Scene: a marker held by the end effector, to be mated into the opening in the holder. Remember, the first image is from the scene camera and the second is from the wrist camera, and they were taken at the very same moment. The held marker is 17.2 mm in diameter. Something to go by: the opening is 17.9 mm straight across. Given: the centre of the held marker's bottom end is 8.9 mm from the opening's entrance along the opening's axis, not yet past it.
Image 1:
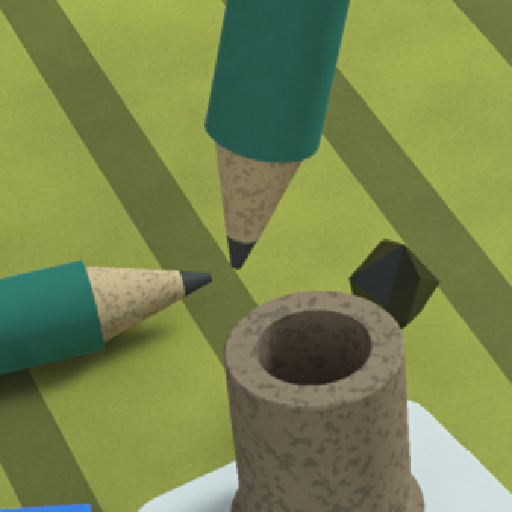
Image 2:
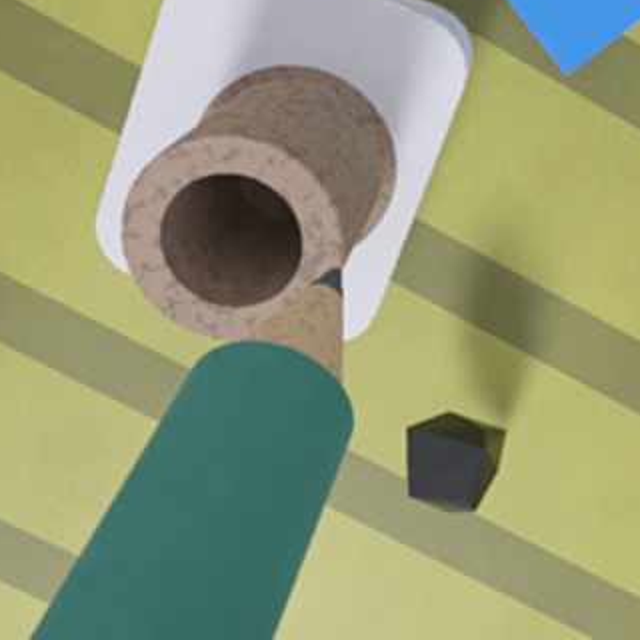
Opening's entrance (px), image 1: (313, 347)
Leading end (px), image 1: (236, 266)
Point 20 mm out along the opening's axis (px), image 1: (305, 243)
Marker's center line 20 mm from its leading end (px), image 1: (258, 151)
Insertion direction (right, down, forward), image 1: [0.06, 0.70, 0.71]
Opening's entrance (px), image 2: (231, 241)
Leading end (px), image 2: (336, 273)
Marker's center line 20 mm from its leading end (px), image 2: (279, 388)
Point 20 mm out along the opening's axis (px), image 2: (179, 303)
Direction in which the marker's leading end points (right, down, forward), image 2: [0.11, -0.50, 0.86]
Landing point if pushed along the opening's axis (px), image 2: (349, 247)
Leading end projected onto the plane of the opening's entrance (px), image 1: (241, 311)

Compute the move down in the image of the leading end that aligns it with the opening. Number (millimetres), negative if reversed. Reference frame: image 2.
-1

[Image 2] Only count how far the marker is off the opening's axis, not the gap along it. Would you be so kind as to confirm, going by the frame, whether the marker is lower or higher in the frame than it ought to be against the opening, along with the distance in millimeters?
Lower, 1 mm

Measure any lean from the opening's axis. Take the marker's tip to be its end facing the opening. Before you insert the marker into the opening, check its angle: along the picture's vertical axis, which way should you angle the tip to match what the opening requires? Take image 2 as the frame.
Down

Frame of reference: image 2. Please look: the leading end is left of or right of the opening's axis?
Right

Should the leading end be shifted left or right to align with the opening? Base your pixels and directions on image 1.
Right

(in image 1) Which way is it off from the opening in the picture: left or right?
Left
